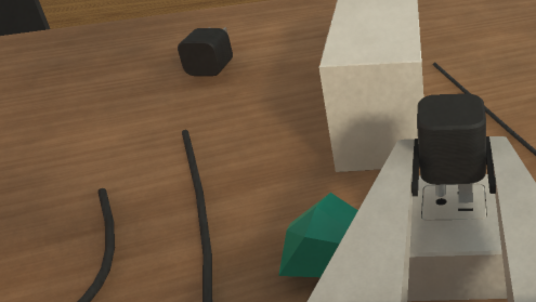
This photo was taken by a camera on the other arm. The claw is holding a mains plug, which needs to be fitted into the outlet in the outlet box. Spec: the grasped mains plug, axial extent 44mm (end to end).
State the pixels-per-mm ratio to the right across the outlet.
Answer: 2.2
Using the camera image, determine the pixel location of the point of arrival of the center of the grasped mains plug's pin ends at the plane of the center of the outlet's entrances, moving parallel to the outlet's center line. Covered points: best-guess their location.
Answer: (454, 204)
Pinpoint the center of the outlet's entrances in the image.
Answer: (454, 201)
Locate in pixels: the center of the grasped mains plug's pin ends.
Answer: (453, 193)
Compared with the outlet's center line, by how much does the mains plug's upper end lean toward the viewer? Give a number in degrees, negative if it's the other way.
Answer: 1
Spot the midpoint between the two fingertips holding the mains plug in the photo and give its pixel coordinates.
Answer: (452, 141)
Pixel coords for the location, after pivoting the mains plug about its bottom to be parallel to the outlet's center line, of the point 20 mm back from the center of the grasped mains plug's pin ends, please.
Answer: (452, 156)
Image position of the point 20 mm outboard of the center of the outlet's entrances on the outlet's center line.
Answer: (452, 165)
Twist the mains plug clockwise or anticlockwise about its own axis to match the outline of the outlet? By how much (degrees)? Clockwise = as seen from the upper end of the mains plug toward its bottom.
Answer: 1° clockwise
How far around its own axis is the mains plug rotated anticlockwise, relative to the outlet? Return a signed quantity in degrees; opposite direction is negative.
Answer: 1
